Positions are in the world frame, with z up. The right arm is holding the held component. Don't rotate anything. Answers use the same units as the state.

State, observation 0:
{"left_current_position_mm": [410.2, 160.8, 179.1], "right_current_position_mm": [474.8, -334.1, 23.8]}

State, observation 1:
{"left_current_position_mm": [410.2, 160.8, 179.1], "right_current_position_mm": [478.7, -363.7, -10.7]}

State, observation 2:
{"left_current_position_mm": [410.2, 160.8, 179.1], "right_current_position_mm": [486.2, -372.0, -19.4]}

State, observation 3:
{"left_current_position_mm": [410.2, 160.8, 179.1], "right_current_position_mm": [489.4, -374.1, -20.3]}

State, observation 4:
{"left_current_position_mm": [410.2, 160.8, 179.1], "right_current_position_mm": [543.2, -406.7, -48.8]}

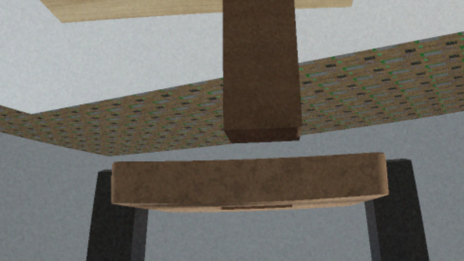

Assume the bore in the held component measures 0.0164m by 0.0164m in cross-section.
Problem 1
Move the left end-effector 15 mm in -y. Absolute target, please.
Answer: [410.2, 145.8, 179.1]
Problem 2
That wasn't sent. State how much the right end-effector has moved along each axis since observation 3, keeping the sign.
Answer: [53.8, -32.6, -28.5]
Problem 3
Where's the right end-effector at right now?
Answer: [543.2, -406.7, -48.8]
